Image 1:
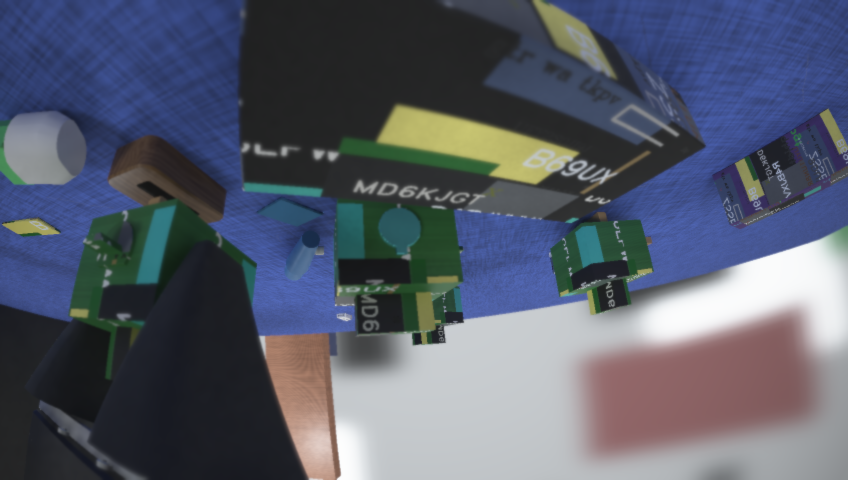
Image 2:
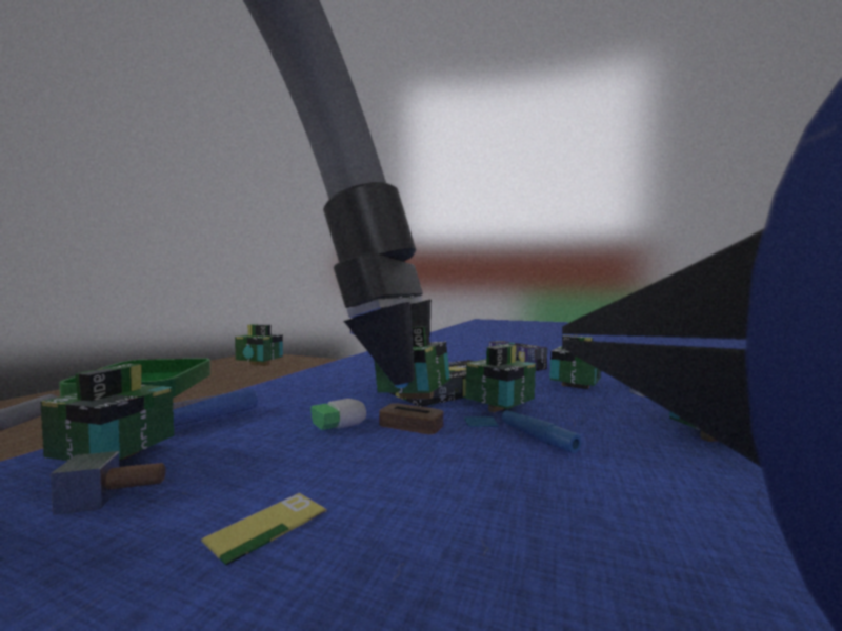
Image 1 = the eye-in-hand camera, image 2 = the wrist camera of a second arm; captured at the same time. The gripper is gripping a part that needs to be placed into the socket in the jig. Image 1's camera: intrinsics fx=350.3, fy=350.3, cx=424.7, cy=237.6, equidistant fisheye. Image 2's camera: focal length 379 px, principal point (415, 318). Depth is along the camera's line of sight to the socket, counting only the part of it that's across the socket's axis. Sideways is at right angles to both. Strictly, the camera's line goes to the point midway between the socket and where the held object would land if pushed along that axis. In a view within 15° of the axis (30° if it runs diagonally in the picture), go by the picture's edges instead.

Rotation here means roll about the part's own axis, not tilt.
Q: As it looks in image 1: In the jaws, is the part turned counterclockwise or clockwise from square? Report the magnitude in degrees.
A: clockwise, 13 deg
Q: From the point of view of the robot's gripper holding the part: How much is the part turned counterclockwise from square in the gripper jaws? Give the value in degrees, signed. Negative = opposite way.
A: -13
